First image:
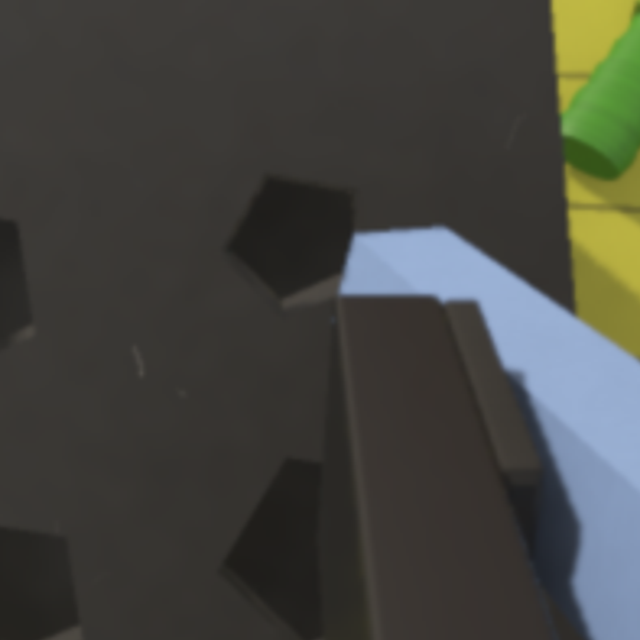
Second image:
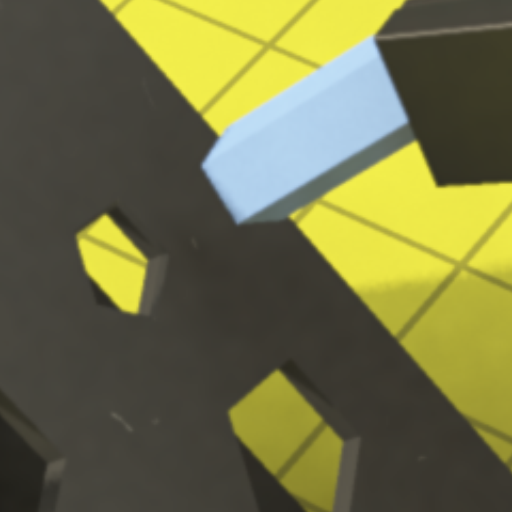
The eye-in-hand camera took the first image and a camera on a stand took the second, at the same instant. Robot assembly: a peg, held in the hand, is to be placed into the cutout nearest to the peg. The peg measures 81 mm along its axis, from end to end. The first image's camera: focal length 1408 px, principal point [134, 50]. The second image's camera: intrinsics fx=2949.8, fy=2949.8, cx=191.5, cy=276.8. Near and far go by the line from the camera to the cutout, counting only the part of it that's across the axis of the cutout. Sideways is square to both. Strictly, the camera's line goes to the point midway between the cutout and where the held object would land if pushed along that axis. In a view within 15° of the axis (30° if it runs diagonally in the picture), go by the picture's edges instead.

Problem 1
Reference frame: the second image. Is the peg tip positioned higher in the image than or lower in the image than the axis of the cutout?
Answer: higher

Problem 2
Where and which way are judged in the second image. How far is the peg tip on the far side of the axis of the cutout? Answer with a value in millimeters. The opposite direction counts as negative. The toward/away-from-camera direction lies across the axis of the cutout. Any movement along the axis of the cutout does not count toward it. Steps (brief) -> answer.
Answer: The second image: tip at [241, 181], cutout at [123, 261]
The first image: tip at [400, 290], cutout at [299, 243]
Let g be the gap along the axis, d the offset away from the second image's camera, and s the offset downward in the second image
s ≈ -3.5 mm
In the second image it looks 15.5 mm out along the axis: 0.73 g + 0.69 d = 15.5
In the first image it looks 6.4 mm across the axis (right is positive): 0.74 d - 0.67 s = 6.4
Solving: g = 16.1 mm, d = 5.5 mm
=> 5.5

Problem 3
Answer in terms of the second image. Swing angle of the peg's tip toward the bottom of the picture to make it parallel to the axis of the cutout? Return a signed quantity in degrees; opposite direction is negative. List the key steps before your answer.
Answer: Tip at [241, 181]
20 mm back along its center line: [364, 106]
If it were straight, that would be at [372, 128]
The difference has a component of 23.4 px toward the top of the picture
At about 9.32 px/mm, that's 23.4 / 9.32 = 2.5 mm
Its tail end leans asin(2.5 / 20) = 7° that way, so its tip points toward the bottom of the picture
=> -7

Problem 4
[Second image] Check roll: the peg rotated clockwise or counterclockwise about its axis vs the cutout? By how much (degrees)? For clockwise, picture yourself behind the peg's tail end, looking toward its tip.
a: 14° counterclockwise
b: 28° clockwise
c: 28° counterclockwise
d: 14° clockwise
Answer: a

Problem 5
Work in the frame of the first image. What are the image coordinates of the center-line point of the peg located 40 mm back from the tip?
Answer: [590, 468]

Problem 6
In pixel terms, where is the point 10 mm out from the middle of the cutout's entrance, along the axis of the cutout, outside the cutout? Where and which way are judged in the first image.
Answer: [313, 279]

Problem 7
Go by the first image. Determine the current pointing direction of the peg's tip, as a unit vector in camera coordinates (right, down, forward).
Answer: [-0.07, -0.07, 0.99]

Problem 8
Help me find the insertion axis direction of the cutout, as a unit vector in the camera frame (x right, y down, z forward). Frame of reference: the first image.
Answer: [-0.01, -0.18, 0.98]

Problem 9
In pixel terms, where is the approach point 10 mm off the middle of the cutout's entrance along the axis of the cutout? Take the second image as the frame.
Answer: [184, 237]

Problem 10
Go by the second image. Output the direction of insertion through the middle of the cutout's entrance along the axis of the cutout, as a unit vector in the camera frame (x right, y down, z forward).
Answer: [-0.69, 0.26, 0.67]

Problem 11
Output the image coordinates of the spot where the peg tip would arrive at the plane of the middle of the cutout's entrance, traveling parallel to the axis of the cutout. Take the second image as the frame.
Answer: [143, 221]

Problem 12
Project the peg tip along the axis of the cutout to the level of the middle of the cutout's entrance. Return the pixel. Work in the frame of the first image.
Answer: [367, 230]

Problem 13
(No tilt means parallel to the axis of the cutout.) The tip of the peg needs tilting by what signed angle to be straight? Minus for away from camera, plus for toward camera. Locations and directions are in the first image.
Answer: +4°

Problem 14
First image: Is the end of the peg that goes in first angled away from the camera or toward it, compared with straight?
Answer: away

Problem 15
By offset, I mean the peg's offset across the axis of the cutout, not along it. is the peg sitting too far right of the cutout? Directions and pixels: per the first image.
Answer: yes
